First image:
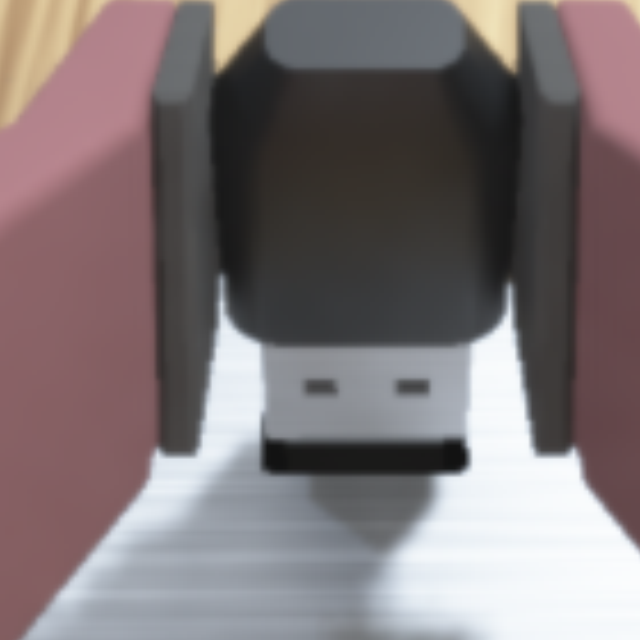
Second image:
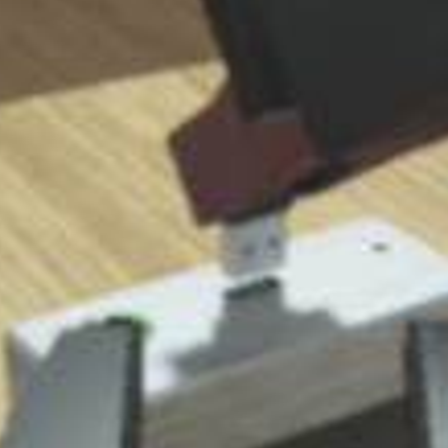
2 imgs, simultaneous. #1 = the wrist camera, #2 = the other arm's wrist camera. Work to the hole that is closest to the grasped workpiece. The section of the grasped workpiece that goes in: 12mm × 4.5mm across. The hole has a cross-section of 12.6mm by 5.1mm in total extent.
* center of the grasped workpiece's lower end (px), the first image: [366, 407]
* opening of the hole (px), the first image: [365, 437]
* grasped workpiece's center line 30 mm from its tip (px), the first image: [365, 87]
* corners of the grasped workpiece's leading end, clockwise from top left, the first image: [266, 375], [466, 375], [468, 439], [264, 439]
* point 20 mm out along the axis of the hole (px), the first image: [365, 243]
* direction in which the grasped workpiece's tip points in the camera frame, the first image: [0.00, 0.63, 0.77]
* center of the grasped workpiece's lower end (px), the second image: [253, 270]
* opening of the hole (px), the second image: [253, 287]
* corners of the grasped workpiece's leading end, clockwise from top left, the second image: [220, 274], [273, 257], [287, 266], [233, 283]
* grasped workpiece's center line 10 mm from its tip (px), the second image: [253, 221]
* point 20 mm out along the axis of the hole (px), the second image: [253, 189]
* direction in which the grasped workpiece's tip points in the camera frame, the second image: [0.00, 0.82, 0.57]
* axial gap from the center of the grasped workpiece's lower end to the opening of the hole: 3.4 mm
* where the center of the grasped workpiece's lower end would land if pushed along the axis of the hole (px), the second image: [253, 287]
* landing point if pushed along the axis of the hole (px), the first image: [366, 437]
